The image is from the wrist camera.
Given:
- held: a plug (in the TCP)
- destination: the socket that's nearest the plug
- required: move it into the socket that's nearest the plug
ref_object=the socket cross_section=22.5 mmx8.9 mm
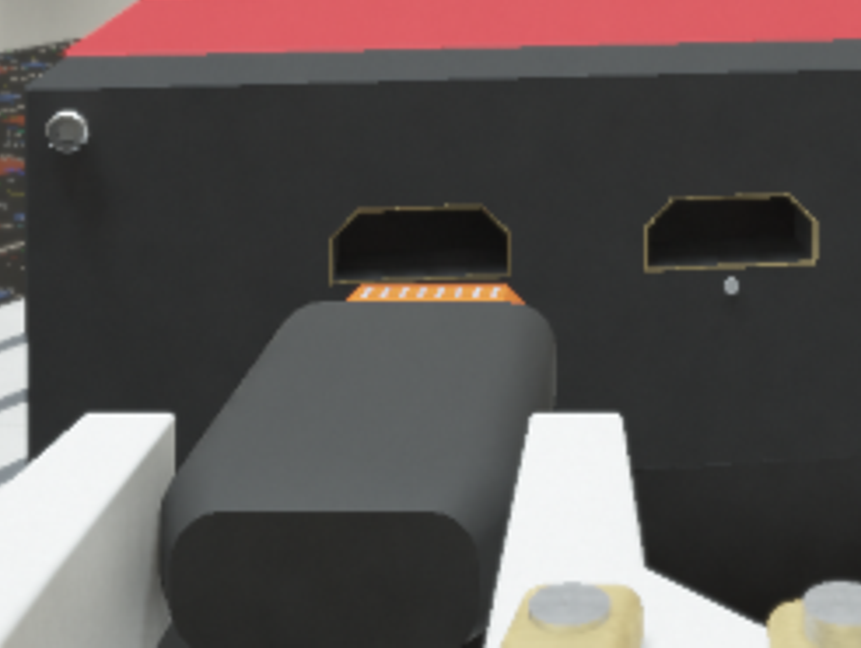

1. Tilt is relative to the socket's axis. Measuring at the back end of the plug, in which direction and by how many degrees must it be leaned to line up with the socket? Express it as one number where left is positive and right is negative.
-7.6°
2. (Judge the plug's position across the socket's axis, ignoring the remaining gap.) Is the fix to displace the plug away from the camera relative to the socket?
Yes
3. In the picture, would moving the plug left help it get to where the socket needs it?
Yes
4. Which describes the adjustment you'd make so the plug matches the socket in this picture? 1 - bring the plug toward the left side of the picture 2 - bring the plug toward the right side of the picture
1
